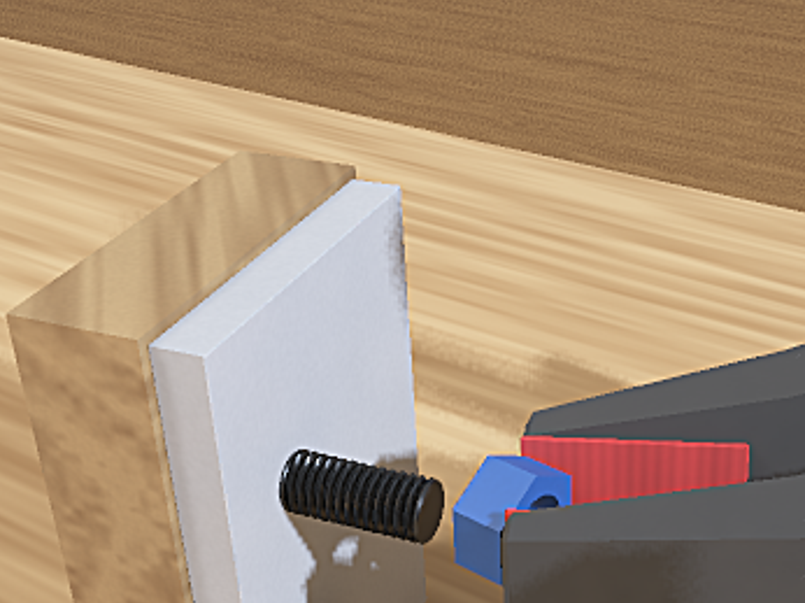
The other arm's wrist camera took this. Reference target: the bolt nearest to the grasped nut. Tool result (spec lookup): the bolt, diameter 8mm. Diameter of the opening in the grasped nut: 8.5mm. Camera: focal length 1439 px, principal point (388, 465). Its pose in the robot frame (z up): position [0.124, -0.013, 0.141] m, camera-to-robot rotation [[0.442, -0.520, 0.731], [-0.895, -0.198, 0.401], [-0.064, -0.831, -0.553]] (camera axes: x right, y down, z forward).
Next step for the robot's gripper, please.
Tilt the grasped nut's back end 10° up in the image and 12° away from the camera, pivoting on its leading end. Shift the grasped nut 2 mm down in the image and 1 mm away from the camera. Then guide it straight on.
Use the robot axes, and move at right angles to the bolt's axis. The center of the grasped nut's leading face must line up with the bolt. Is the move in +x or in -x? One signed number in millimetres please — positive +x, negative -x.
-1
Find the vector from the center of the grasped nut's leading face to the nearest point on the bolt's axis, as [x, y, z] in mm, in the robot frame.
[-0.6, 0.0, -2.0]
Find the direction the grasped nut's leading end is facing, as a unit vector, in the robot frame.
[0.27, 0.96, 0.02]
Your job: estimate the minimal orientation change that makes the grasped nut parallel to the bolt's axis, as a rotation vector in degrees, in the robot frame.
[-1, 0, 16]
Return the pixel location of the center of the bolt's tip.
(431, 512)
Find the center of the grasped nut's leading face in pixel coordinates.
(488, 508)
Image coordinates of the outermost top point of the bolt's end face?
(438, 479)
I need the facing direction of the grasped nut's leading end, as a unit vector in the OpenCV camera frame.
[-0.74, -0.35, 0.57]
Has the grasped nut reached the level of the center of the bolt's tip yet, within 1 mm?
No
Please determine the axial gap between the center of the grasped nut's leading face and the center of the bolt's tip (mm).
7
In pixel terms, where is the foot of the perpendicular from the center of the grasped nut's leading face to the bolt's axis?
(486, 525)
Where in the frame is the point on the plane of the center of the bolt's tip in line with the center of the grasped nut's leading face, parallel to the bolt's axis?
(432, 495)
